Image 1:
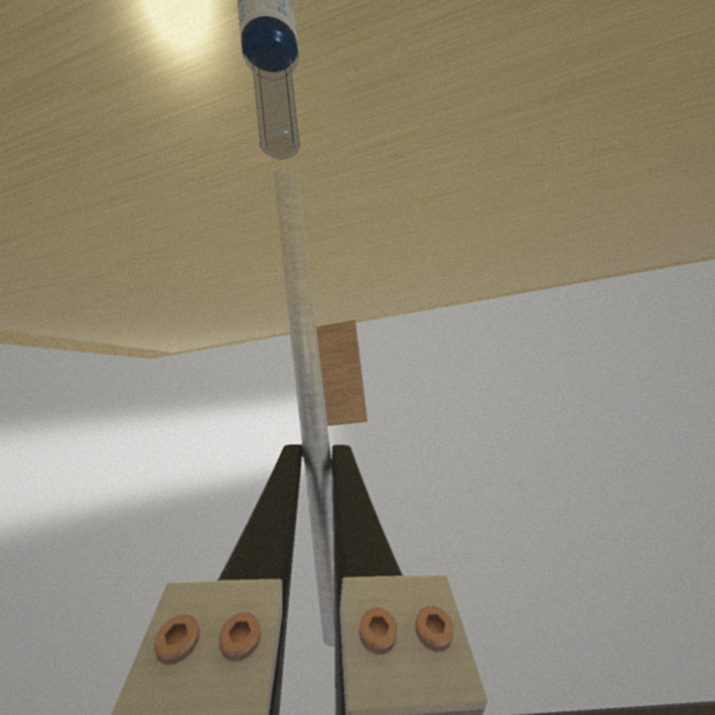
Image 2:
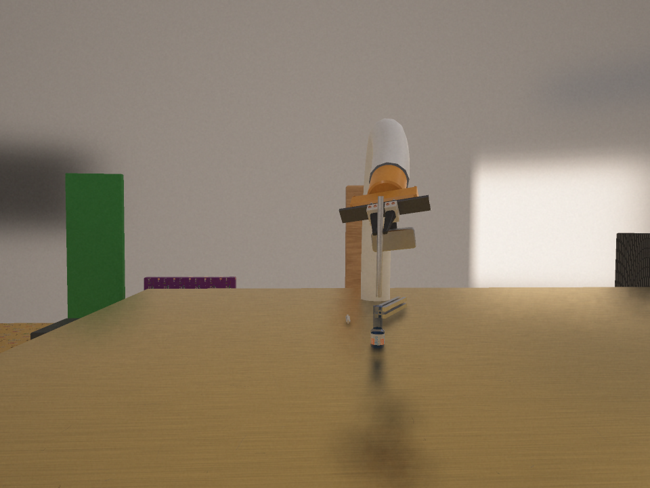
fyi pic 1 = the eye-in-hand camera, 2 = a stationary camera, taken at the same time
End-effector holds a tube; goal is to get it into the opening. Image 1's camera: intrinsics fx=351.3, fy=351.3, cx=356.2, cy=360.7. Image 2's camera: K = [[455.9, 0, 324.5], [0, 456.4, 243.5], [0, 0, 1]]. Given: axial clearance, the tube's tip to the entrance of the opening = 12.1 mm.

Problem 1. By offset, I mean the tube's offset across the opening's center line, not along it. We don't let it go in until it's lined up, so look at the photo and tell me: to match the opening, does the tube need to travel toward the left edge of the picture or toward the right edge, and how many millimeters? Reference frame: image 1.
Toward the left edge, 0.7 mm

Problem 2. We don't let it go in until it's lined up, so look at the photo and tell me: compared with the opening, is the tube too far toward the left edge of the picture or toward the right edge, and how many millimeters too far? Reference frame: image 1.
Toward the right edge, 0.7 mm

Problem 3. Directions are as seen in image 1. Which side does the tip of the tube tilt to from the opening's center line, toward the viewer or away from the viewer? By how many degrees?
0°

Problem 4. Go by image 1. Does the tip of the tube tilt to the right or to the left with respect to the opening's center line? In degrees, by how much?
0°

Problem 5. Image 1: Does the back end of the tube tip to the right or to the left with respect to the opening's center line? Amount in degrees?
0°

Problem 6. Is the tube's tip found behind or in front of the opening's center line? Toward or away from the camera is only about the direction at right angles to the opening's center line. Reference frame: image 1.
In front
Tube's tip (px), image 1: (285, 176)
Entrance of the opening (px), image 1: (280, 146)
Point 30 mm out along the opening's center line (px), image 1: (289, 232)
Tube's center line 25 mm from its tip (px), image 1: (293, 250)
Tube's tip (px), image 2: (378, 296)
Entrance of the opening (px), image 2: (377, 305)
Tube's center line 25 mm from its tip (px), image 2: (379, 278)
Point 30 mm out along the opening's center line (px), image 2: (378, 284)
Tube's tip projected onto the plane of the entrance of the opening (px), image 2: (378, 305)
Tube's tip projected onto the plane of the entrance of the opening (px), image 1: (281, 141)

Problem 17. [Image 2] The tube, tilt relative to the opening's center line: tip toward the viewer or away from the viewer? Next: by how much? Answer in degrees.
0°

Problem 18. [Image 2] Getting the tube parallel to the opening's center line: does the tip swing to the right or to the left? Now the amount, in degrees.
0°
